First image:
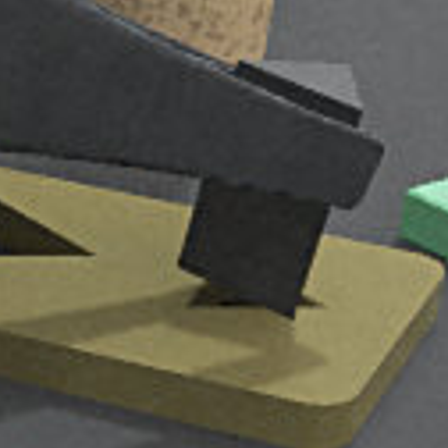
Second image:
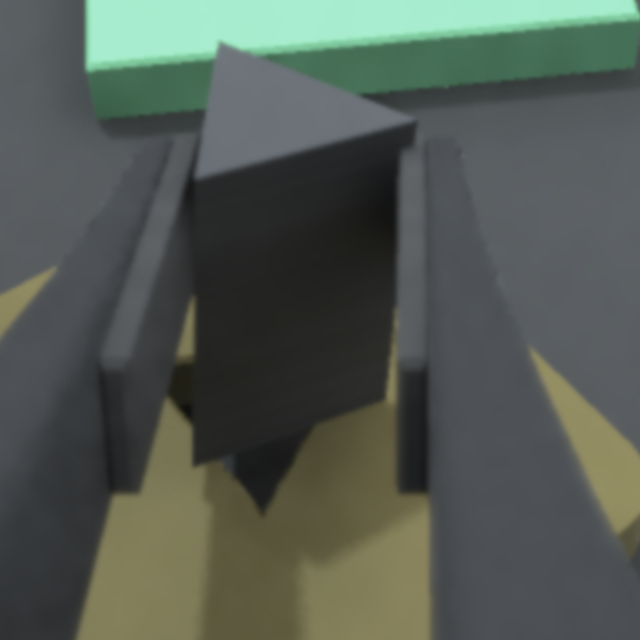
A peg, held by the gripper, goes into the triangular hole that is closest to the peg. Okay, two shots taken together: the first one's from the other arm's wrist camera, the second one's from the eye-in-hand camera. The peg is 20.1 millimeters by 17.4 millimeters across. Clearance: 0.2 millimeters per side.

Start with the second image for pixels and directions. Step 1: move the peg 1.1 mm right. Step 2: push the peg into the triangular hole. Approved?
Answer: No. That move goes the wrong way. Swing the peg's top 6° left and 8° toward the camera, pivoting on its bottom. Twist it 38° counterclockwise, as seen from its top. Move the peg 1.1 mm left. Then slide it straight in.
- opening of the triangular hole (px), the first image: (245, 288)
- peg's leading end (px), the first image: (251, 284)
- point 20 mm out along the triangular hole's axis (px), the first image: (259, 162)
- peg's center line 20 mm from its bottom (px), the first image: (290, 160)
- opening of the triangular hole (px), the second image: (253, 402)
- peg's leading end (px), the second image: (264, 392)
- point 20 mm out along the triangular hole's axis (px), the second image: (237, 264)
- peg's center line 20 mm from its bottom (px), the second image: (272, 229)
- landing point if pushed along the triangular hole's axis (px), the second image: (265, 400)
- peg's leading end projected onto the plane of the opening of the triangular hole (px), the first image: (250, 291)
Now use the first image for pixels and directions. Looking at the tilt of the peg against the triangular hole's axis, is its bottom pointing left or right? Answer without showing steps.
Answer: left
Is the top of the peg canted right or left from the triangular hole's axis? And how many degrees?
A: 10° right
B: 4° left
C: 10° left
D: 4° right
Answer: A
